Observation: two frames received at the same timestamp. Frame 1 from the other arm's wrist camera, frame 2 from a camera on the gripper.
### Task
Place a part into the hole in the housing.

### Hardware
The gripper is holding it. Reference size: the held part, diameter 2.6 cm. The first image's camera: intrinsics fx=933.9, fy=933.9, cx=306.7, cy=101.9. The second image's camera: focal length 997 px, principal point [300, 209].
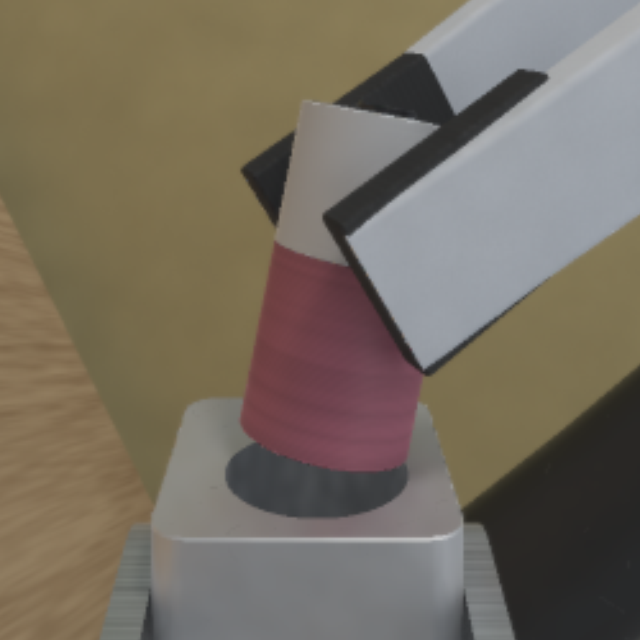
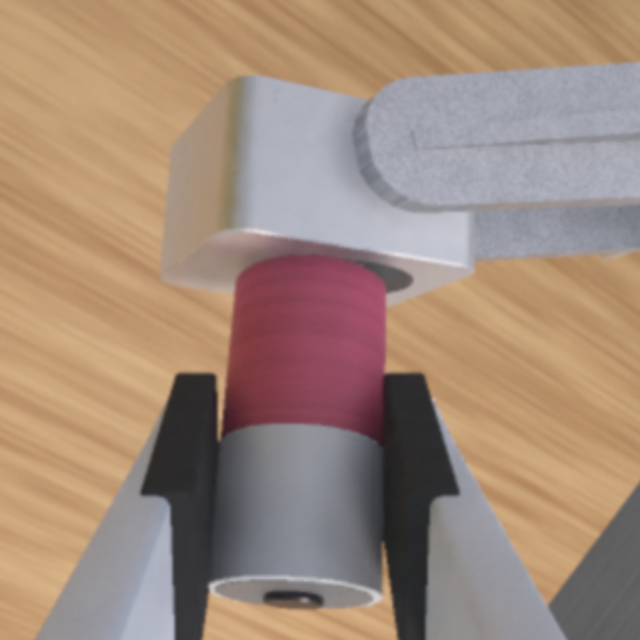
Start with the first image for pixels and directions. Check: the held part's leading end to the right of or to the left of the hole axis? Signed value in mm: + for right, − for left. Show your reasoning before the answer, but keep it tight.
Tip at [322, 437], hole at [316, 470]
Gap along the axis ≈ 2.7 mm
Pushed straight in, it lands at [322, 454]
Its miss has a component of 6.4 px right
Scale that way ≈ 6.68 px/mm
Offset = 6.4 / 6.68 = 1.0 mm
Answer: 1.0
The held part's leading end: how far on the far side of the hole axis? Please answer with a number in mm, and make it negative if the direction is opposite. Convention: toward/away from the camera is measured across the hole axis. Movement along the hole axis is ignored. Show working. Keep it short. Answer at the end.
The first image: tip at [322, 437], hole at [316, 470]
The second image: tip at [310, 288], hole at [336, 278]
Let g be the gap along the axis, d the offset away from the first image's camera, and s the offset to the right in the first image
s ≈ 1.0 mm
In the first image it looks 4.7 mm out along the axis: 0.9 g + 0.44 d = 4.7
In the second image it looks -4.4 mm across the axis (right is positive): -0.91 d + 0.43 s = -4.4
Solving: g = 2.6 mm, d = 5.3 mm
Answer: 5.3
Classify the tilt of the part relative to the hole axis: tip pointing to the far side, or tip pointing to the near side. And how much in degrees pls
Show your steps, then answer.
If it were straight, the part would be seen about 66° from end-on
It's seen about 71° from end-on
Its tail end leans 71 - 66 = 5° to the far side, so its tip points to the near side
Answer: Near side, 5°
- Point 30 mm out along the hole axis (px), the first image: [316, 270]
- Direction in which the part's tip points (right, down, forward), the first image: [-0.19, 0.98, -0.01]
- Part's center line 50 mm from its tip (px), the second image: [293, 595]
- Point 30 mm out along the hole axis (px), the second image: [330, 453]
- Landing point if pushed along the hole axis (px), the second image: [311, 273]
